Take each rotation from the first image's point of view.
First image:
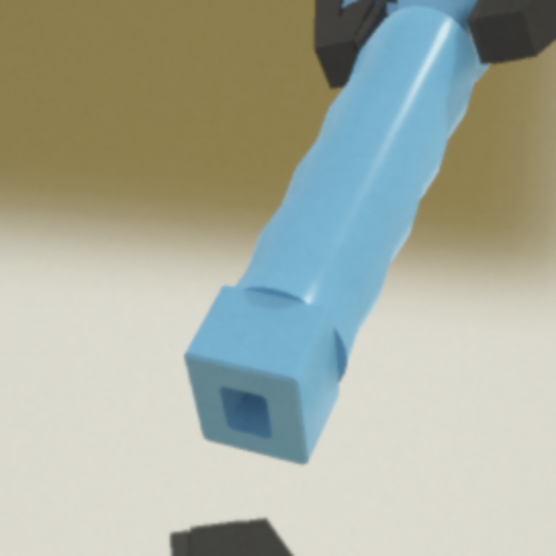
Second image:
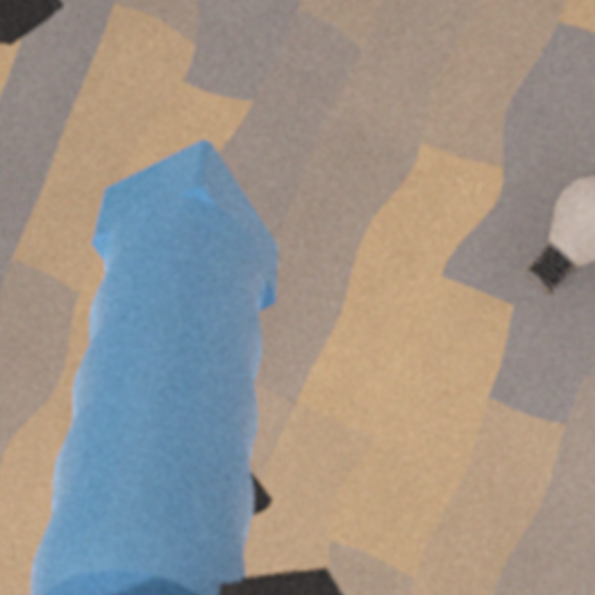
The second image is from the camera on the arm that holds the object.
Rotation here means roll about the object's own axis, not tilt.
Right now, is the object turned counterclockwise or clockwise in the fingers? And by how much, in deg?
20 deg clockwise
